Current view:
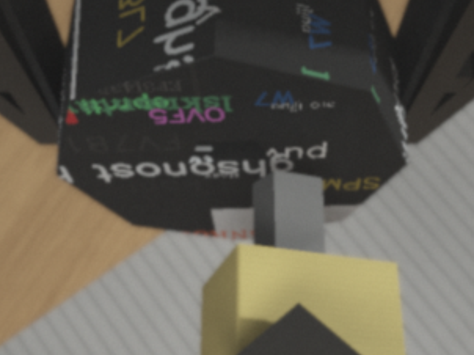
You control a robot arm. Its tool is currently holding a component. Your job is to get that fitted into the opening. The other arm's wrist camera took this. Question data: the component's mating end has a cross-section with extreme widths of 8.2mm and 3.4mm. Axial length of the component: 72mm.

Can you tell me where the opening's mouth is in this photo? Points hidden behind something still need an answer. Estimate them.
[229, 151]
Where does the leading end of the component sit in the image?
[292, 180]
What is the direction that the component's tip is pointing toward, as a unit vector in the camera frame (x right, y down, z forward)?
[-0.02, -0.96, 0.27]
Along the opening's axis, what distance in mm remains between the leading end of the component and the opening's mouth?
4 mm
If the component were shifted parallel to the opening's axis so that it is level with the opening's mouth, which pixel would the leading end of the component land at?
[291, 151]
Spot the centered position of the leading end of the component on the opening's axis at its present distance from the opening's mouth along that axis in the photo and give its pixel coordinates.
[229, 181]
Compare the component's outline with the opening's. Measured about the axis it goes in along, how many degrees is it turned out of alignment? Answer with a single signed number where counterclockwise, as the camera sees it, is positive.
-21 degrees
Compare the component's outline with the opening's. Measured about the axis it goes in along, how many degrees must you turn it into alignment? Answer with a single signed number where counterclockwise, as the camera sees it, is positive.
+21 degrees
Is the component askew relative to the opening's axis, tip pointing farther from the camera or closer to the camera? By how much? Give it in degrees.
0°
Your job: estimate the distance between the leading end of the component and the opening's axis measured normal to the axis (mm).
7 mm
